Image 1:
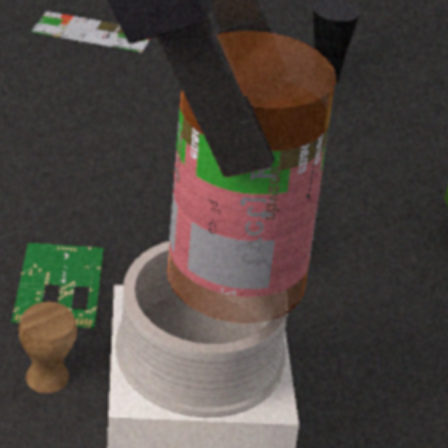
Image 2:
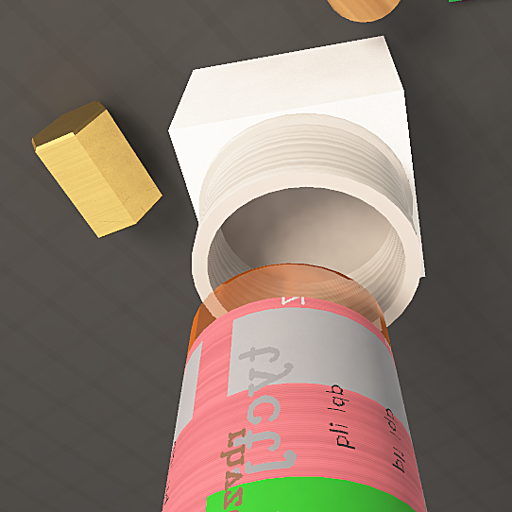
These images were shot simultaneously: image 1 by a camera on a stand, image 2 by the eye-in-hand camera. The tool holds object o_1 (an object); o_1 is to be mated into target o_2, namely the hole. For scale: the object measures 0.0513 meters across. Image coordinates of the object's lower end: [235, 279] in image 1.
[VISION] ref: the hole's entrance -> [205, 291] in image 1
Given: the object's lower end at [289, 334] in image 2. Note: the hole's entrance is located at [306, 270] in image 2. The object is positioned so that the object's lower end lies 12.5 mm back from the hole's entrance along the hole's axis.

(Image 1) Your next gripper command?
Tilt the object's back end 2 degrees toward the viewer, pivoting on its leading end. Move the object 10.8 mm to the left and 5.4 mm away from the viewer. Then guide it straight in.
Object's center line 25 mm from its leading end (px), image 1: [241, 224]
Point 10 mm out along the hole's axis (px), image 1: [207, 271]
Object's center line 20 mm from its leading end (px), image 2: [290, 397]
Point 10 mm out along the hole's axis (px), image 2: [306, 295]
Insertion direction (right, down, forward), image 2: [0.01, -0.48, 0.88]
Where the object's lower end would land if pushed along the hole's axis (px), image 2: [289, 301]
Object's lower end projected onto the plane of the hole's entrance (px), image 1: [233, 305]

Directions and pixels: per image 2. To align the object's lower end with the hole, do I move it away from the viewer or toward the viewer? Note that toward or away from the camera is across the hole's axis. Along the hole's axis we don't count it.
Toward
